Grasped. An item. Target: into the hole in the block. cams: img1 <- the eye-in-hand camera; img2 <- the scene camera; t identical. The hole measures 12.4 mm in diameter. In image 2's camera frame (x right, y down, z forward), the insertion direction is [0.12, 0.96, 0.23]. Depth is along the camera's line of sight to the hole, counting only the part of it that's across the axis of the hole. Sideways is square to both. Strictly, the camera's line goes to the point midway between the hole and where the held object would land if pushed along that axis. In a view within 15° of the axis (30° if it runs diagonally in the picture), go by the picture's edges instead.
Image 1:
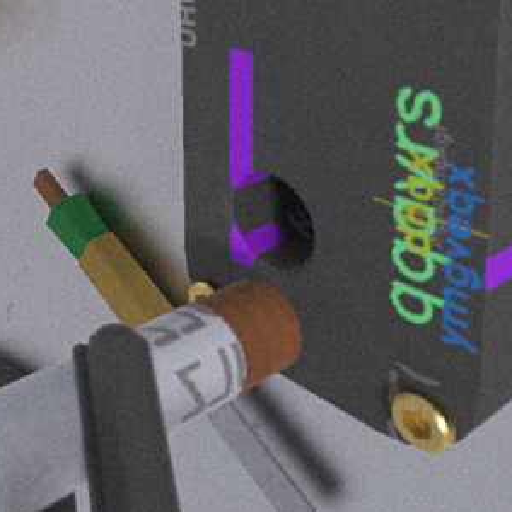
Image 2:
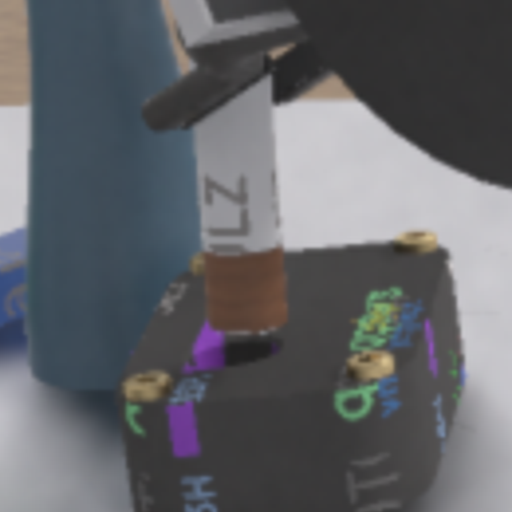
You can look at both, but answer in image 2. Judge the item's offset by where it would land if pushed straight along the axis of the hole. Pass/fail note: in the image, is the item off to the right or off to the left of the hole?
Off to the right

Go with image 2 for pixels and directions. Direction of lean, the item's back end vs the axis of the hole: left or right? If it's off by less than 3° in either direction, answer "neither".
Right

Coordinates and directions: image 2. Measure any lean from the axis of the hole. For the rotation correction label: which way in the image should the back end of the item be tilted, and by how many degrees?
Left, 4.1°

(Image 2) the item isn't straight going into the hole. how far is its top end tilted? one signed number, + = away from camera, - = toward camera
+3.4°

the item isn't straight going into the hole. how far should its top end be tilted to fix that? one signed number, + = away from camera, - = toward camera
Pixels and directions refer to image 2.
-3.4°

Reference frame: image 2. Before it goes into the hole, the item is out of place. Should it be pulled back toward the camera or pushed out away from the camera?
Pushed out

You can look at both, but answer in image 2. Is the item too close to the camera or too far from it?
Too close
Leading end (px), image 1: [264, 322]
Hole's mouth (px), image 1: [267, 222]
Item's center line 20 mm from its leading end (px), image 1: [150, 379]
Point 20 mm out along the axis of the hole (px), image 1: [153, 272]
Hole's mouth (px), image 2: [232, 351]
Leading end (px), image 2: [248, 325]
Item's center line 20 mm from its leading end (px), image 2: [237, 177]
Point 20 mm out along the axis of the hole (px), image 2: [211, 208]
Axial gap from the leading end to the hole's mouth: 6 mm
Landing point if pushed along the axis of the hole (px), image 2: [254, 369]
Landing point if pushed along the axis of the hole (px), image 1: [296, 304]

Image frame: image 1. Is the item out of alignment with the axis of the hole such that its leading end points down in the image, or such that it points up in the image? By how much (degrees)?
Down, 0.8°

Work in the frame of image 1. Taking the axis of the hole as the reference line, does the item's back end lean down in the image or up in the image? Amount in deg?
Up, 0.8°
